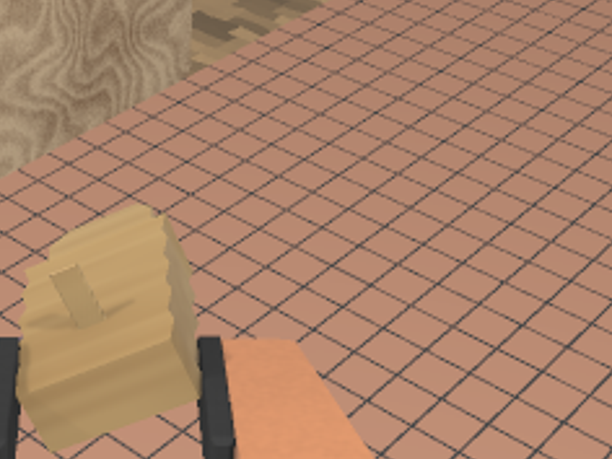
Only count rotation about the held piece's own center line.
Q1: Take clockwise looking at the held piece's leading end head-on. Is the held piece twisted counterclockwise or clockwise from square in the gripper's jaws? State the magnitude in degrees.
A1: clockwise, 24 deg
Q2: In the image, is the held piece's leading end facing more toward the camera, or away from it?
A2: away
